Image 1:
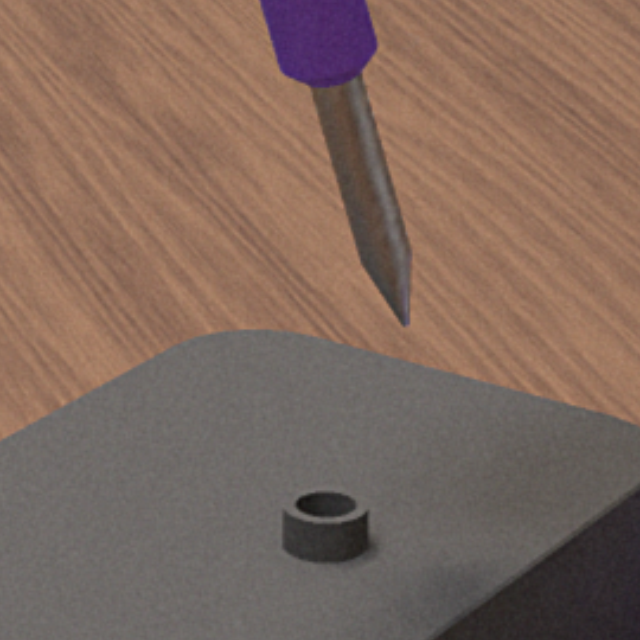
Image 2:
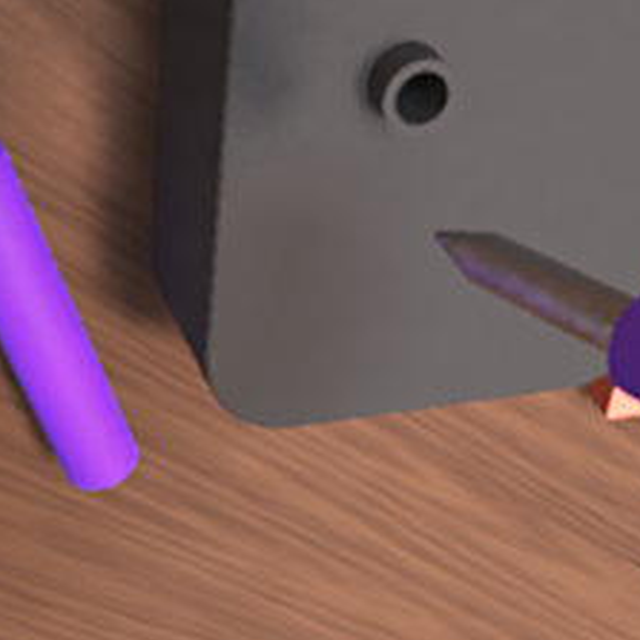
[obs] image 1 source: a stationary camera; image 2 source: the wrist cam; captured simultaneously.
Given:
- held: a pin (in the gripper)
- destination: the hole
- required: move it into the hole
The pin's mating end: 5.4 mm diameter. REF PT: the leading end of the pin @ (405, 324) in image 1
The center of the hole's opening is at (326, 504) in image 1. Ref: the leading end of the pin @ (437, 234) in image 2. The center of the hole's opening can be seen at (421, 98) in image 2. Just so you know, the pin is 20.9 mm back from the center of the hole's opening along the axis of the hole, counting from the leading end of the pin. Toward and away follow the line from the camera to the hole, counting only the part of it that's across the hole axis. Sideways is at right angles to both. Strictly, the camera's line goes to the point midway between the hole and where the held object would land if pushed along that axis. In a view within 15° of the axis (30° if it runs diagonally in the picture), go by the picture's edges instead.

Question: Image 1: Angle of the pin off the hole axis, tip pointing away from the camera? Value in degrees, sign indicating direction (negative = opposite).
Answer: 5
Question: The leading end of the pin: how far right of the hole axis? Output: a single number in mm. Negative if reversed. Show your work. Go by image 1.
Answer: Tip at (405, 324), hole at (326, 504)
Gap along the axis ≈ 20.9 mm
Pushed straight in, it lands at (401, 506)
Its miss has a component of 75.5 px right
Scale that way ≈ 9.53 px/mm
Offset = 75.5 / 9.53 = 7.9 mm
Answer: 7.9
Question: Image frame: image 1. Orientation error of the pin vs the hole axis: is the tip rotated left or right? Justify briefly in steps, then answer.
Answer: Tip at (405, 324)
30 mm back along its center line: (331, 66)
If it were straight, that would be at (412, 49)
The difference has a component of 80.4 px left
At about 10.08 px/mm, that's 80.4 / 10.08 = 8.0 mm
Its rear end leans asin(8.0 / 30) = 15° that way, so its tip points right
Answer: Right
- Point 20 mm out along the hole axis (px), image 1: (328, 330)
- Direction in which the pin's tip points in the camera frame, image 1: [0.18, 0.84, 0.52]
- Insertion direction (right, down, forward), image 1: [-0.08, 0.91, 0.42]
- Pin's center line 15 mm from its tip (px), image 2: (532, 281)
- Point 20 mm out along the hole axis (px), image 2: (501, 188)
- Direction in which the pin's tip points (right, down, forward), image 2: [-0.58, -0.38, 0.72]
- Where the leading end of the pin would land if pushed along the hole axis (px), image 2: (359, 136)
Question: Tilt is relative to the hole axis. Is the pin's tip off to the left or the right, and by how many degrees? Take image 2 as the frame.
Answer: The left, 16°
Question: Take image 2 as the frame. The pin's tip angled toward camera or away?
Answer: away
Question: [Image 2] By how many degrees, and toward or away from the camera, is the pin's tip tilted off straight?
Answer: 2 degrees, away from the camera.
